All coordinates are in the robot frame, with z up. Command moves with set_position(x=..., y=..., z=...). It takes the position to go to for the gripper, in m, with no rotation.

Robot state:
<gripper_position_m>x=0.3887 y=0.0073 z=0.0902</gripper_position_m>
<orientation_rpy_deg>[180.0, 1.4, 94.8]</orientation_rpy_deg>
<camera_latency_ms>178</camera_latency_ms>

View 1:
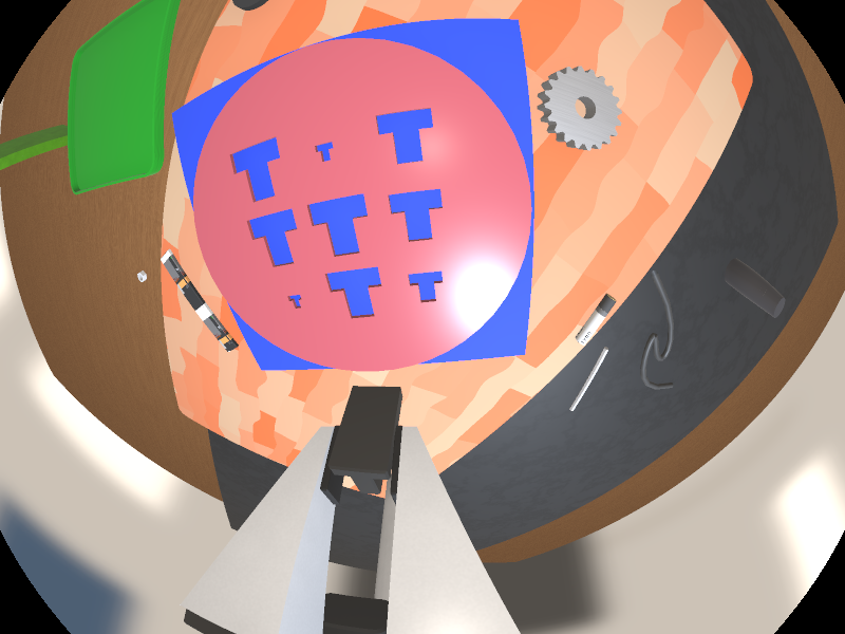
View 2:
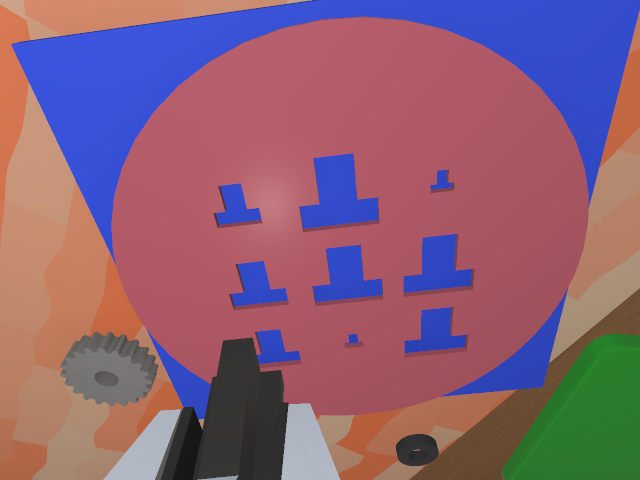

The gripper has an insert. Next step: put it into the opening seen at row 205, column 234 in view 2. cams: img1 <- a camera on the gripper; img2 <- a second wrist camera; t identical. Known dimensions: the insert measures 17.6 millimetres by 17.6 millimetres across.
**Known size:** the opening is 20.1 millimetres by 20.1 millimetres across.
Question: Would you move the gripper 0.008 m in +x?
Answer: set_position(x=0.3967, y=0.0073, z=0.0902)

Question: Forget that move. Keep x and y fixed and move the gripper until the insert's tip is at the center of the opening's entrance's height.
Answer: set_position(x=0.3887, y=0.0073, z=0.0027)
